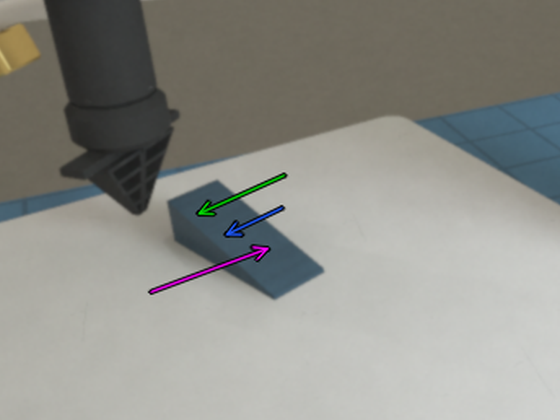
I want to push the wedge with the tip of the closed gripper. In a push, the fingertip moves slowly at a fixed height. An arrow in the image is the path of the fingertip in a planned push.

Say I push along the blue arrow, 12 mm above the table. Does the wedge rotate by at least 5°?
No.
